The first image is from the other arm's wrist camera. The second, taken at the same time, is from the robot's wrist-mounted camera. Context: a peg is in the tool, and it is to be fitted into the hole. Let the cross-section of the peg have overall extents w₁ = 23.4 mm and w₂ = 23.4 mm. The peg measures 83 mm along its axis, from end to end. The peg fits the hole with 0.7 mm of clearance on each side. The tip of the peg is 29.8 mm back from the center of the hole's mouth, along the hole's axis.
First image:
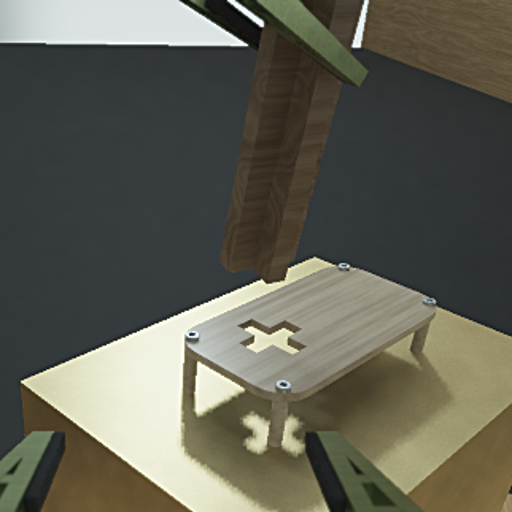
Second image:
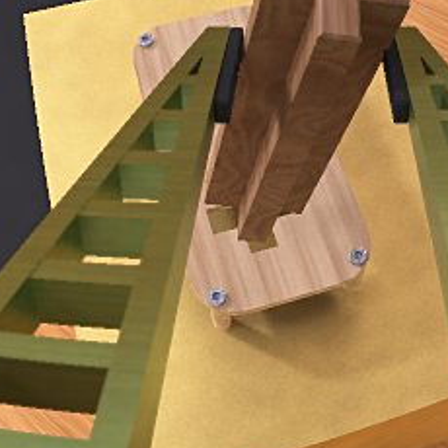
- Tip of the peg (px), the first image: (256, 262)
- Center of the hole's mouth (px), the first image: (271, 335)
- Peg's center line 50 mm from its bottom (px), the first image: (292, 107)
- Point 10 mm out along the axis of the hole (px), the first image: (275, 310)
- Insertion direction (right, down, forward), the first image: [-0.05, 0.83, 0.55]
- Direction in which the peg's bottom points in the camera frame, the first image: [-0.12, 0.72, 0.69]
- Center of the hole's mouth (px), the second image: (252, 210)
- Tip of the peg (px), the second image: (253, 197)
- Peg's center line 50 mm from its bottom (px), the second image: (295, 88)
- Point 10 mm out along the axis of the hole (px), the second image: (251, 194)
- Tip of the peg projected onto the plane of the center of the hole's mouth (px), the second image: (256, 245)
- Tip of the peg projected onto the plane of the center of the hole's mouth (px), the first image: (247, 343)
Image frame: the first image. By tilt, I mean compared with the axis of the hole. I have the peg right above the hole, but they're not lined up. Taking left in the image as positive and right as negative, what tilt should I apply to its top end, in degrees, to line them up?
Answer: 5°
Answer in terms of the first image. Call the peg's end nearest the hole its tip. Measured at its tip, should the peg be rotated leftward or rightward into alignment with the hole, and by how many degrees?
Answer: Rightward, 5°
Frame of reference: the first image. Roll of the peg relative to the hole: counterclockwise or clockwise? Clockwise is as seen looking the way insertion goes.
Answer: Clockwise
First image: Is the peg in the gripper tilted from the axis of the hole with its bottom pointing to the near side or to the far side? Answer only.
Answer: Far side
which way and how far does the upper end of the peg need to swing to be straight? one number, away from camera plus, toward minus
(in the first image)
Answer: +10°
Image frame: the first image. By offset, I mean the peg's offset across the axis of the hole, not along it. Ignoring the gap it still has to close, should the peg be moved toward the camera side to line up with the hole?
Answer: No
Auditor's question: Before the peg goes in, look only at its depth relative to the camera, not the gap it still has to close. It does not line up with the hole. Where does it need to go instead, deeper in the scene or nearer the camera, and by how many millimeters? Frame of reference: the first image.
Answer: Deeper in the scene, 7 mm
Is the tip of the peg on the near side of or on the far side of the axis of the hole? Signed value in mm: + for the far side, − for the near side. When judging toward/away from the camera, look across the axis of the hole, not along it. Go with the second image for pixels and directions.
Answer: -11
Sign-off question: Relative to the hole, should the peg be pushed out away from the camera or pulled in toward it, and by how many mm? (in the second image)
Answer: Out away from the camera, 11 mm
